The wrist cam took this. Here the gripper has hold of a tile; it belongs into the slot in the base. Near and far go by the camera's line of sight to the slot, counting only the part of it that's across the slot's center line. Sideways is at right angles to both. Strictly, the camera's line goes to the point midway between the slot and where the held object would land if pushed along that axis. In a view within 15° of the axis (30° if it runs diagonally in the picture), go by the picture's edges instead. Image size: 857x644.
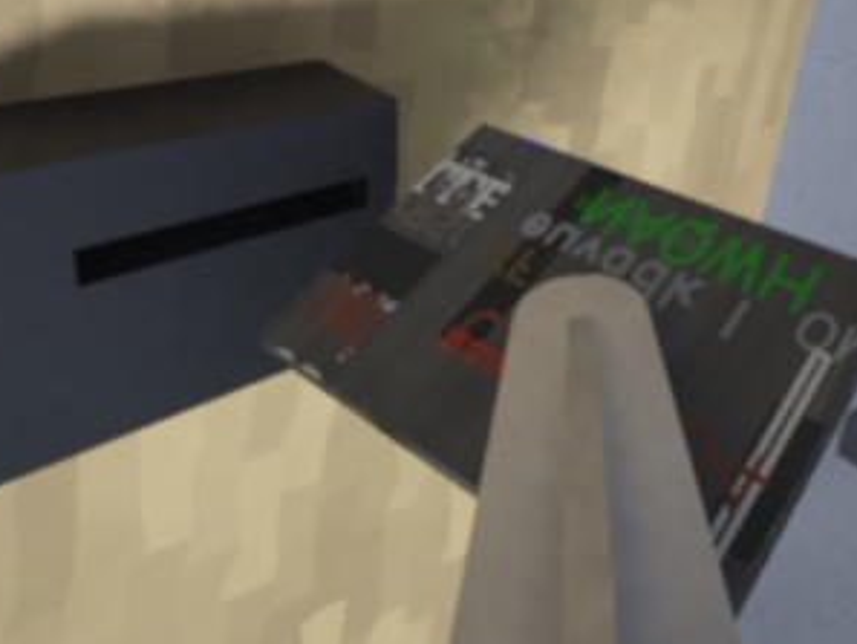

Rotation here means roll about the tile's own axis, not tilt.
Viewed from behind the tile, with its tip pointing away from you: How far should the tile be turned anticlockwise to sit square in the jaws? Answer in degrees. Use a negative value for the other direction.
-16
